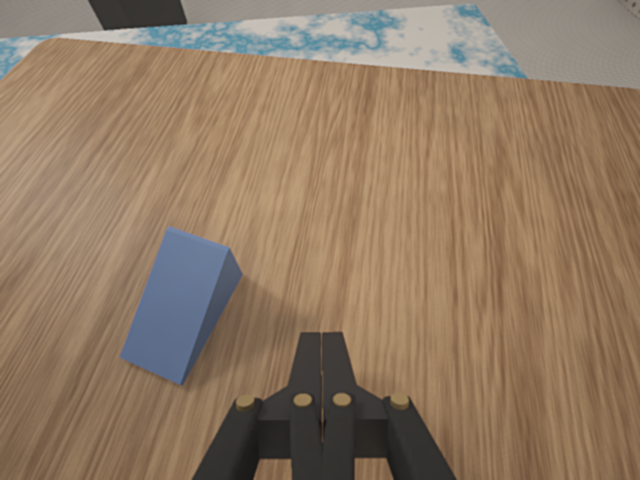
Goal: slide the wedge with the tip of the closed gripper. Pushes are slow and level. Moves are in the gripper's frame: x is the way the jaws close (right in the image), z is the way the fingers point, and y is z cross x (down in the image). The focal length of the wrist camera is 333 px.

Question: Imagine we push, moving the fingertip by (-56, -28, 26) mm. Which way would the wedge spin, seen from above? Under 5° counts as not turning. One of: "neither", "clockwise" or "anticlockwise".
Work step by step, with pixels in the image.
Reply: The push goes from (321, 345) to (195, 259).
In the image, it goes mostly left.
The center of mass is at (188, 292).
The push's line passes above the center of mass.
Pushing left, above the center of mass, turns it counterclockwise.
Answer: anticlockwise

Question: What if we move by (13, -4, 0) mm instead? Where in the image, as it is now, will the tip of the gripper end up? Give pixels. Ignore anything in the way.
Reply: (355, 336)

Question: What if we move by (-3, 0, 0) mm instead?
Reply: (315, 346)
